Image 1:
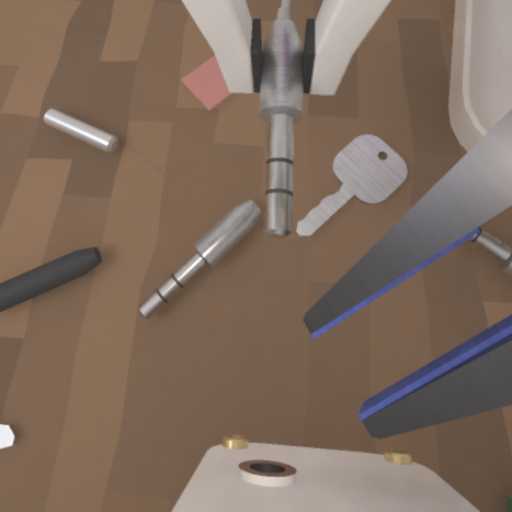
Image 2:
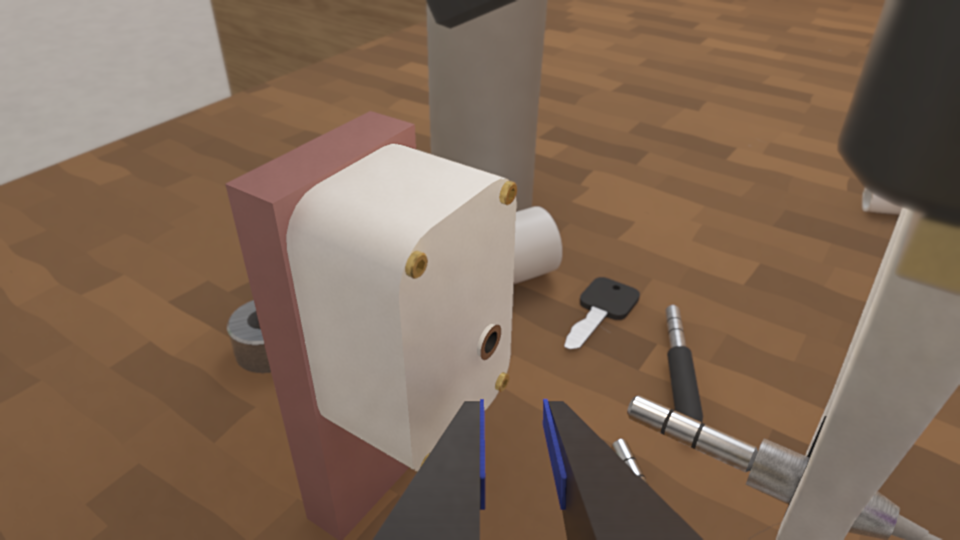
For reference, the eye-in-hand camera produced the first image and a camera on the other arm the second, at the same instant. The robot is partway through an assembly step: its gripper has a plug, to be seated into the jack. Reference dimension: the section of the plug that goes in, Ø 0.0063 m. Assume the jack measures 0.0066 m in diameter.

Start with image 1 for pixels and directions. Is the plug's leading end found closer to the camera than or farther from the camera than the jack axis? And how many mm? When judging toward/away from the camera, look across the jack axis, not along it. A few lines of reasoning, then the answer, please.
Image 1: leading end at (277, 236), jack at (267, 468)
Image 2: leading end at (630, 405), jack at (491, 342)
Let g be the gap along the axis, d the offset away from image 1's camera, and s the offset to the right in image 1
s ≈ 0.8 mm
In image 1 it looks 40.1 mm out along the axis: 0.98 g + 0.21 d = 40.1
In image 2 it looks 0.0 mm across the axis (down is positive): 0.68 d + 0.73 s = 0.0
Solving: g = 41.1 mm, d = -0.9 mm
So: 0.9 mm closer
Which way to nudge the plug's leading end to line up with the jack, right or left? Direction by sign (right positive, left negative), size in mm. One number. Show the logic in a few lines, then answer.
Leading end at (277, 236), jack at (267, 468)
Gap along the axis ≈ 41.3 mm
Pushed straight in, it lands at (271, 469)
Its miss has a component of 4.2 px right
Scale that way ≈ 5.56 px/mm
Offset = 4.2 / 5.56 = 0.8 mm
So: -0.8
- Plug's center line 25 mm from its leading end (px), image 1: (280, 133)
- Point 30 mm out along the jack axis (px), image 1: (272, 290)
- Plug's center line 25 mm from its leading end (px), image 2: (732, 451)
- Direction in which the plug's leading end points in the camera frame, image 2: [-0.83, -0.33, 0.45]
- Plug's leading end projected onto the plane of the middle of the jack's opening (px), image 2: (489, 341)
